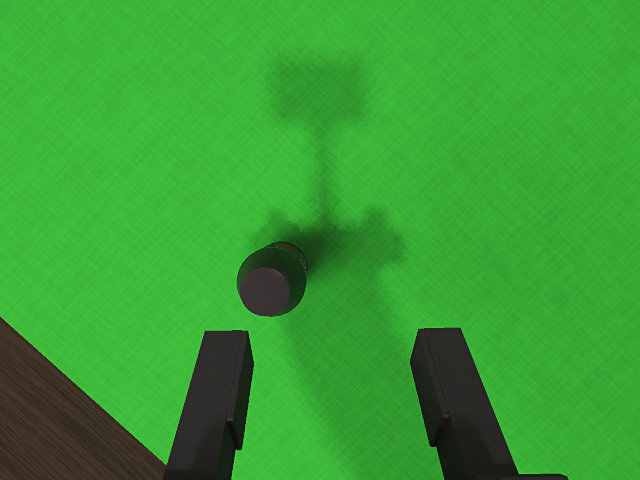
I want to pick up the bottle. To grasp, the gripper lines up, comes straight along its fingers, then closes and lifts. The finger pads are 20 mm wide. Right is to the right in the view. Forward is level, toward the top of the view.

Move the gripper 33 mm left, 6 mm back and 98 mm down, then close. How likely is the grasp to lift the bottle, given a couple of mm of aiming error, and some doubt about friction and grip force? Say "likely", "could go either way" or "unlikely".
could go either way

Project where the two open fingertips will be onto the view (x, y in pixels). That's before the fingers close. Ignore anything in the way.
[226, 304] and [319, 303]

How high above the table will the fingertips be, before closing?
83 mm

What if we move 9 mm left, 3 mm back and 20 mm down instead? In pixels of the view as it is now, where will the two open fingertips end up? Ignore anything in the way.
[238, 338] and [378, 336]

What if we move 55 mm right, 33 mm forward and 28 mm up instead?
[427, 266] and [631, 264]
